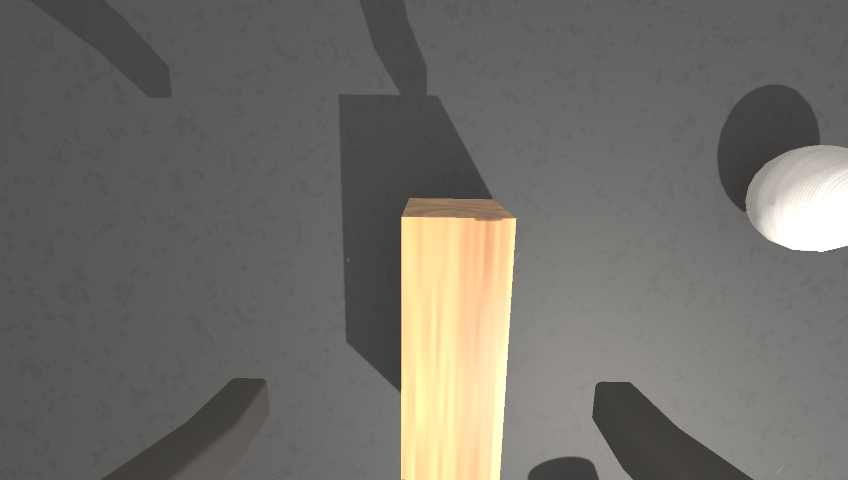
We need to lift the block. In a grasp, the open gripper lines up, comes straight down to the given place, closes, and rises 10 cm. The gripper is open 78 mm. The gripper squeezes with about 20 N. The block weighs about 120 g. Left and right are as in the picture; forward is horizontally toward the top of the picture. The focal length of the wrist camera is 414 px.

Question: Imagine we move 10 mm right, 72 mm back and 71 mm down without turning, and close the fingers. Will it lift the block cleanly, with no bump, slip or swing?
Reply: No

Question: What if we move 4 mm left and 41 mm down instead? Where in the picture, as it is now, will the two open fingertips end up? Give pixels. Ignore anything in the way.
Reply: [303, 326] and [535, 328]

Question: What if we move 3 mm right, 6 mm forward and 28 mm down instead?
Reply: [311, 327] and [569, 329]
